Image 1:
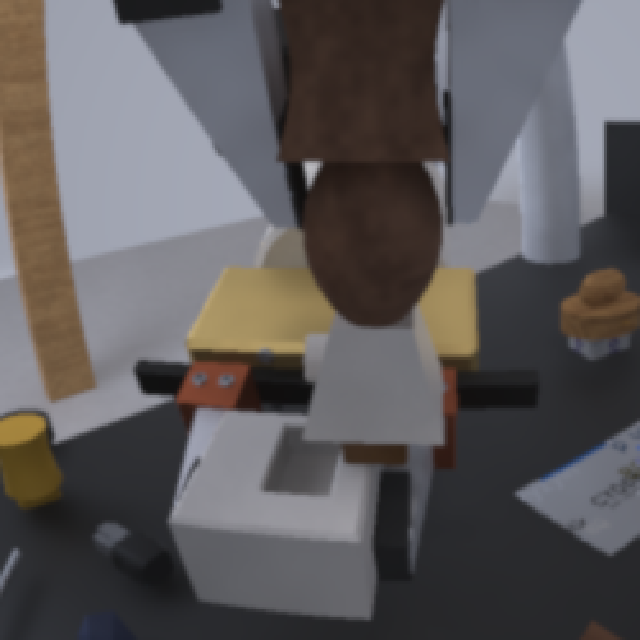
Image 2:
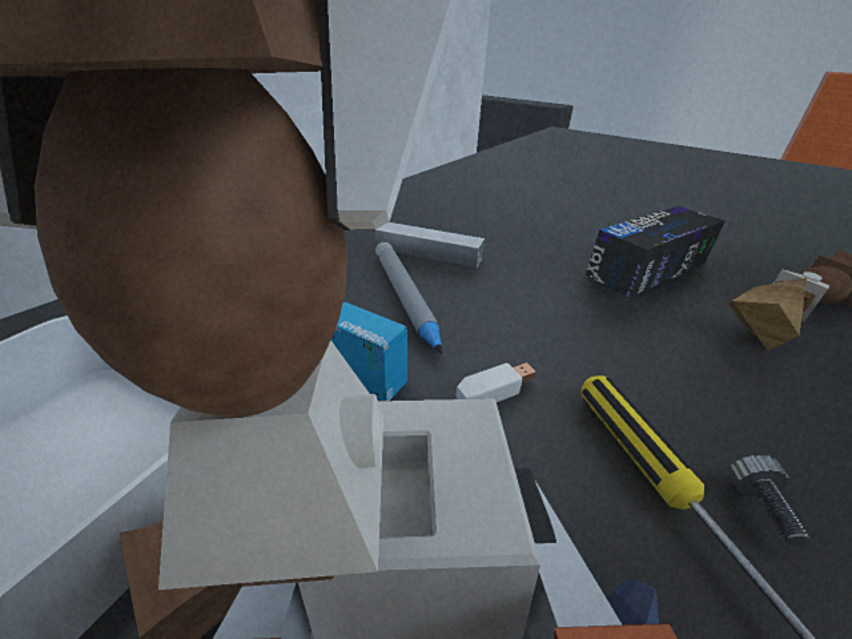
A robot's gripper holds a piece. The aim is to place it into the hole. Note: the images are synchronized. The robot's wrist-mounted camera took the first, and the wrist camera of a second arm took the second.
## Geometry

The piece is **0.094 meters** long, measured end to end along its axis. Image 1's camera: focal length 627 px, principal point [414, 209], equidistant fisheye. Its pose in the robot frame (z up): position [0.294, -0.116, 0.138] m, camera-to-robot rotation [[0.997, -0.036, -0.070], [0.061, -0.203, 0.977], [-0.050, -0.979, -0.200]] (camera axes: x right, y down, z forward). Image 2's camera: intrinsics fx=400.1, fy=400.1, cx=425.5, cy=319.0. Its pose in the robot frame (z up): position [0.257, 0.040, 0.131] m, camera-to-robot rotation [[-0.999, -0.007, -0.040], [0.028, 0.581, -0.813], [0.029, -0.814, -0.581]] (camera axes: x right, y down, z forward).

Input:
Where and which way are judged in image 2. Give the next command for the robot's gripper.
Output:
Move the piece 17 mm to the right and 4 mm away from the viewer. Then slide it straight in.
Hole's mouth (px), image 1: [306, 456]
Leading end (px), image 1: [378, 434]
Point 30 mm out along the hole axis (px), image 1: [288, 337]
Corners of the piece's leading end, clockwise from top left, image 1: [355, 407], [409, 408], [406, 465], [344, 463]
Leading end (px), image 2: [304, 517]
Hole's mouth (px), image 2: [393, 477]
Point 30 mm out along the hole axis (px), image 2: [385, 346]
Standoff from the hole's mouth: 1 mm
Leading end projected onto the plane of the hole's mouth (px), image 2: [304, 519]
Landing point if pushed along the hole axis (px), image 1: [379, 436]
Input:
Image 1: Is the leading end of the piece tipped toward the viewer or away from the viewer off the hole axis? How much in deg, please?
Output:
0.9 degrees toward
